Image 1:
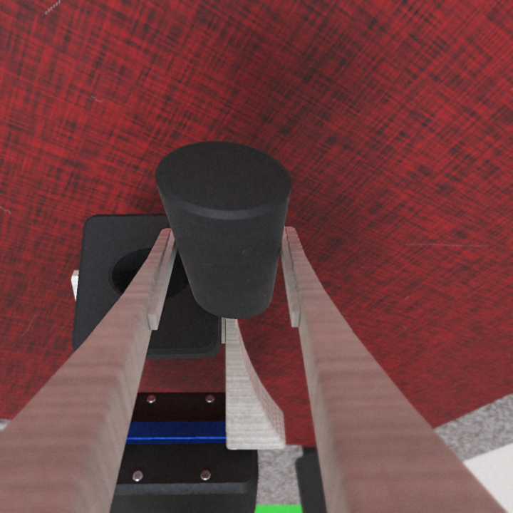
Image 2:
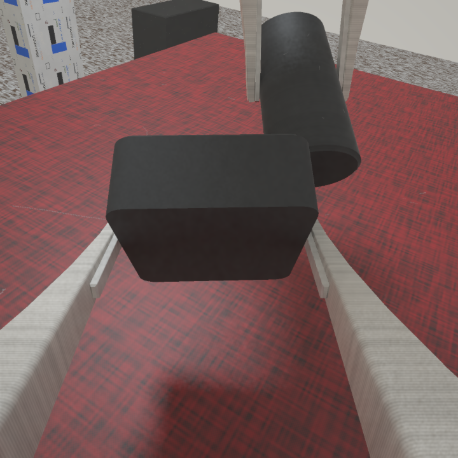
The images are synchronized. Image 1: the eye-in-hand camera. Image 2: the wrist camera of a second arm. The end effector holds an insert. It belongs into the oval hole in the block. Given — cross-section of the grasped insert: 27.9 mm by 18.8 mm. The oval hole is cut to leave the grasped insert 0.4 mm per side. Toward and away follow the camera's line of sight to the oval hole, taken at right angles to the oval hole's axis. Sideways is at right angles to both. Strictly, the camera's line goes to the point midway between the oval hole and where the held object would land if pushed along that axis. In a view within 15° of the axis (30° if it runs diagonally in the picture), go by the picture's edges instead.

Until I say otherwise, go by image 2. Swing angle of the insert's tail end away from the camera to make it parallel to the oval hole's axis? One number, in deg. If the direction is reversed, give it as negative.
-7
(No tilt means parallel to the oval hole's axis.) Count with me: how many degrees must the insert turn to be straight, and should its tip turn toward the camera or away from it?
7 degrees, away from the camera.
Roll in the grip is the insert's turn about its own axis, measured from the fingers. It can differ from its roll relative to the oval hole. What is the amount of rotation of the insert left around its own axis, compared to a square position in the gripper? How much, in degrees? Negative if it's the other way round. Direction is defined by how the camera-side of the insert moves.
9
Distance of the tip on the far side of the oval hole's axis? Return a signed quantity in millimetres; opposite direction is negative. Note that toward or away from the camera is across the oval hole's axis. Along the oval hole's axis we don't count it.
-4.1
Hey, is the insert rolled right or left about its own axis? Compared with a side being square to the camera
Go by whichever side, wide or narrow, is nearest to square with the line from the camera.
Right
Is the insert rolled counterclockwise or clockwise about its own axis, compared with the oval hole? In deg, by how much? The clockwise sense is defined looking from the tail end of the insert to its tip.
Clockwise, 9°
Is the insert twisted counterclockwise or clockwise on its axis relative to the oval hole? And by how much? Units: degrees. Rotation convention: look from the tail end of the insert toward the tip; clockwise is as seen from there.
Clockwise, 9°
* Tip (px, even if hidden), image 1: (232, 293)
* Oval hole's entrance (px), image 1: (151, 272)
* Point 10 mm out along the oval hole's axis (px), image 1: (145, 265)
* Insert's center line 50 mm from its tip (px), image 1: (226, 226)
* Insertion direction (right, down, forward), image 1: [-0.02, 0.30, 0.96]
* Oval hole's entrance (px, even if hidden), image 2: (218, 189)
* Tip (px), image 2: (314, 170)
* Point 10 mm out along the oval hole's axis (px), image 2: (217, 163)
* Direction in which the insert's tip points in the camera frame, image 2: [0.02, 0.84, -0.54]
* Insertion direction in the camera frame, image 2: [0.03, 0.90, -0.44]
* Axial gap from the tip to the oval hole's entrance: 1.2 mm
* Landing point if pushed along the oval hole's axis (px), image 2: (314, 173)
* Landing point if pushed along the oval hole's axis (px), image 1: (232, 294)
